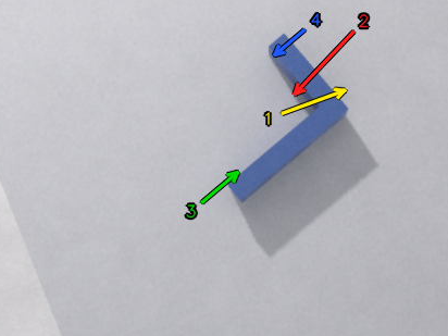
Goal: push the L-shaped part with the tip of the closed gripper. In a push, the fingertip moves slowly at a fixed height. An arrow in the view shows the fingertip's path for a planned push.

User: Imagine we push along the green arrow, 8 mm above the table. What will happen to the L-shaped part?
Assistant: It slides along with almost no turn.
